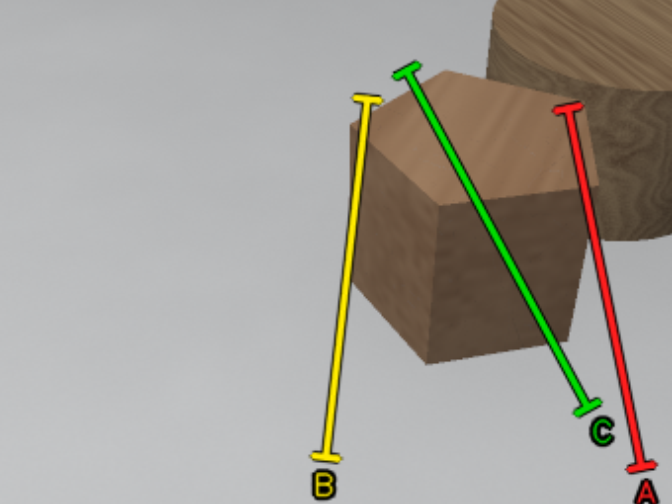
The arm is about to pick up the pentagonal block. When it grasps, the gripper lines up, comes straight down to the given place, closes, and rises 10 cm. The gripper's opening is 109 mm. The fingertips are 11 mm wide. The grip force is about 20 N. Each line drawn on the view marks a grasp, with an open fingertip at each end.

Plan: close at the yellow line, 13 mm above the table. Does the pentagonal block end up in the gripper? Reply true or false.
false
